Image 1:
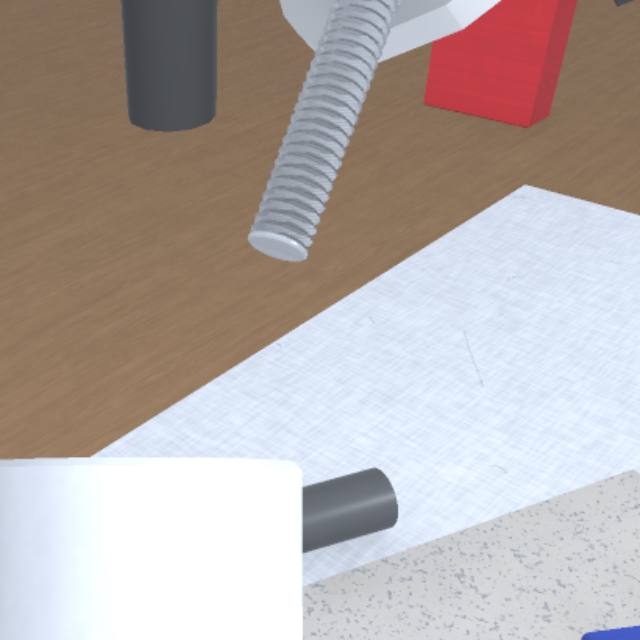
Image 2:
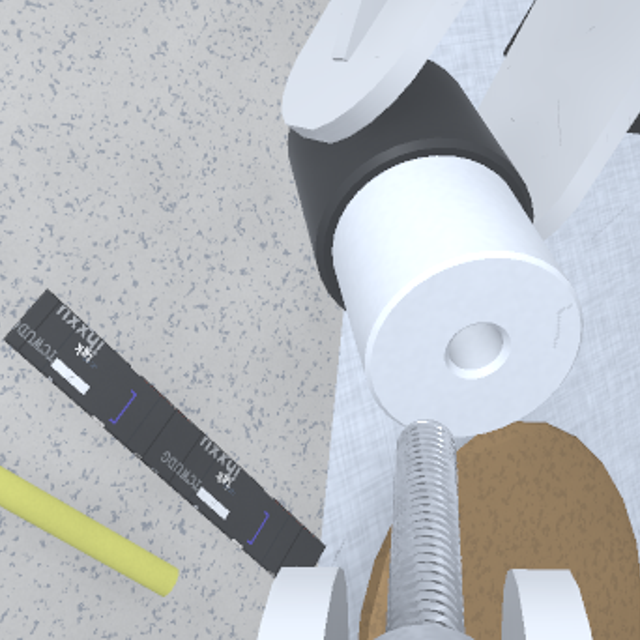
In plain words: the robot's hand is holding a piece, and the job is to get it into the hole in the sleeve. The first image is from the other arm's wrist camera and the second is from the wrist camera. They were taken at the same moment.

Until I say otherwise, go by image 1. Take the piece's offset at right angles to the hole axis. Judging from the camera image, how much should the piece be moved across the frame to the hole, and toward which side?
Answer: 8.2 mm toward the left

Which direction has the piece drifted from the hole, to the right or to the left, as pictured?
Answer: It has drifted to the right.

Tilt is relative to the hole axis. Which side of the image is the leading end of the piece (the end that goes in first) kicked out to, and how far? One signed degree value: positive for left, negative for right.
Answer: 20°

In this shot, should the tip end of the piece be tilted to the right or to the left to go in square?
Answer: It should be tilted to the right.

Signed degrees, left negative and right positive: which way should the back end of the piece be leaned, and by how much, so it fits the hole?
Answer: -20°

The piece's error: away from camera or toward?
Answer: Away from the camera.

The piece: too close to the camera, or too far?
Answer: Too far

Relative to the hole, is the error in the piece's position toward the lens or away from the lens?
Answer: Away from the lens
